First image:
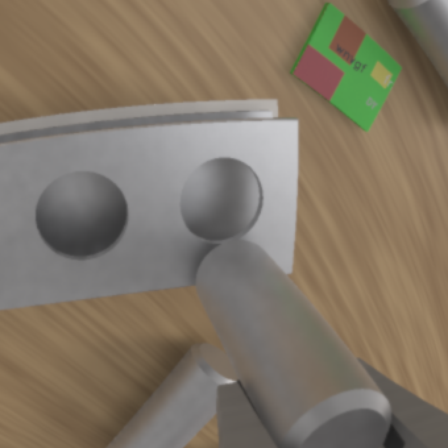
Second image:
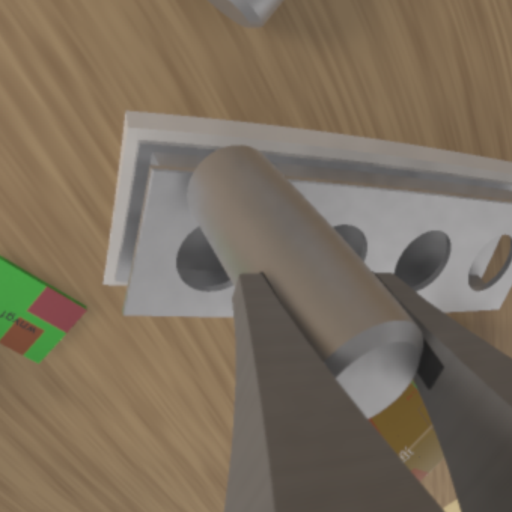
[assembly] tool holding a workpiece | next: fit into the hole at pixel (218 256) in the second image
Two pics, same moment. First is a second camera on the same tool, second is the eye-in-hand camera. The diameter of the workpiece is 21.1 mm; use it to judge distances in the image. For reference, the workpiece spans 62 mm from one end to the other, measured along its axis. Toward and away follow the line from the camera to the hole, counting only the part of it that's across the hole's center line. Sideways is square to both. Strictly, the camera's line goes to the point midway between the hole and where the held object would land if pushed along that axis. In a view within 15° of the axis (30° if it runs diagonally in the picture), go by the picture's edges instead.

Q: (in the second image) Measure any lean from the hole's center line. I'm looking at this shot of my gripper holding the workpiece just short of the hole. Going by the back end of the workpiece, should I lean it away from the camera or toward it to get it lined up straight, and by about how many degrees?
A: Toward the camera, 2°

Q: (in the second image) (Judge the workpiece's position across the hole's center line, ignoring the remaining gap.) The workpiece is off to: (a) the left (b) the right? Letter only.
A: b

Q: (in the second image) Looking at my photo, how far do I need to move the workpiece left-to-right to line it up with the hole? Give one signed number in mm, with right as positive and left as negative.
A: -10.5 mm

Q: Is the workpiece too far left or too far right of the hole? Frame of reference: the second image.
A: right

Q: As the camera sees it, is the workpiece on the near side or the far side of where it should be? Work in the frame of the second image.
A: the near side

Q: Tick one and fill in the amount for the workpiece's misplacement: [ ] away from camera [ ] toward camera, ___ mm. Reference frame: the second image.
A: Toward camera, 16.8 mm

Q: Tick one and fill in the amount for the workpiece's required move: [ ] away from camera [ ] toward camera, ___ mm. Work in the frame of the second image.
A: Away from camera, 16.8 mm

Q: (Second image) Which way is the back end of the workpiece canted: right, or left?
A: It's canted right.
